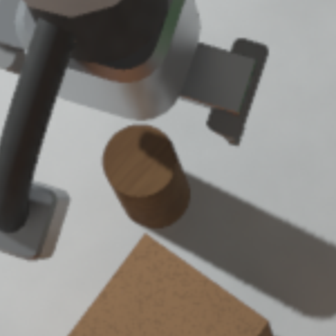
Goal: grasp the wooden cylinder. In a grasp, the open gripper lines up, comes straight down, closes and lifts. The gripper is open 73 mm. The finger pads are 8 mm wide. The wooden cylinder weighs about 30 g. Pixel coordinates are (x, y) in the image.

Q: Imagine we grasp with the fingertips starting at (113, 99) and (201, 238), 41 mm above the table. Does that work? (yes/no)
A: yes
